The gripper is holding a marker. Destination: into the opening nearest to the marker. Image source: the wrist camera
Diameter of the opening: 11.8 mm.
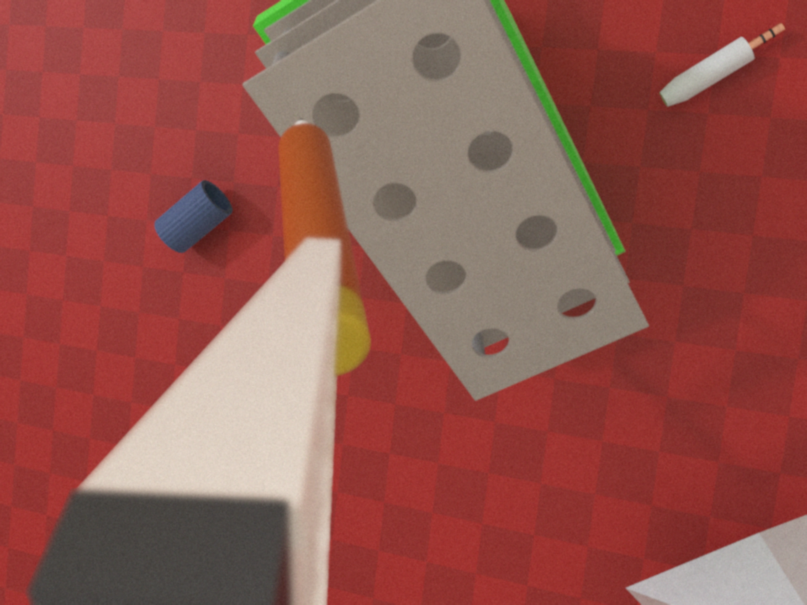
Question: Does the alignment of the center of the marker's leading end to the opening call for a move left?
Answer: no
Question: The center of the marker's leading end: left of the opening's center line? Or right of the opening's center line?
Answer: left
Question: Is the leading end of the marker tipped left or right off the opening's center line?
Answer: left
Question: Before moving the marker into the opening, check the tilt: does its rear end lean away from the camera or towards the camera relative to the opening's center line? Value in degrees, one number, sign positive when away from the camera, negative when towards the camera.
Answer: -5
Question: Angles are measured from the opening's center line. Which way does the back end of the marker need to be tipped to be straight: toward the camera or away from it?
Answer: The back end needs to be tipped away from the camera.
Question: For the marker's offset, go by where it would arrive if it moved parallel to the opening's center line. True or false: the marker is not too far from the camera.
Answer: True
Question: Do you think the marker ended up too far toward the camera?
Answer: Yes
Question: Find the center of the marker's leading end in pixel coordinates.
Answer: (301, 120)
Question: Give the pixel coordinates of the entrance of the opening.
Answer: (336, 115)
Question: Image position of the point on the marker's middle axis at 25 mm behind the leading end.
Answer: (306, 162)
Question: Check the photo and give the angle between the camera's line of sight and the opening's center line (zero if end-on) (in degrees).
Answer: 23 degrees
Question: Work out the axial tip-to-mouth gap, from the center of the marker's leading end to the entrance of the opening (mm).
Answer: 11 mm
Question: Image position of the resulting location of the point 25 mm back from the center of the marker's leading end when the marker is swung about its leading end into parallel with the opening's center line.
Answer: (291, 169)
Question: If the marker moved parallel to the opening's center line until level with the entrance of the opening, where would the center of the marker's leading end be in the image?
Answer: (305, 102)
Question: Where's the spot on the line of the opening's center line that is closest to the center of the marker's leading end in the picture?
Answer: (333, 134)
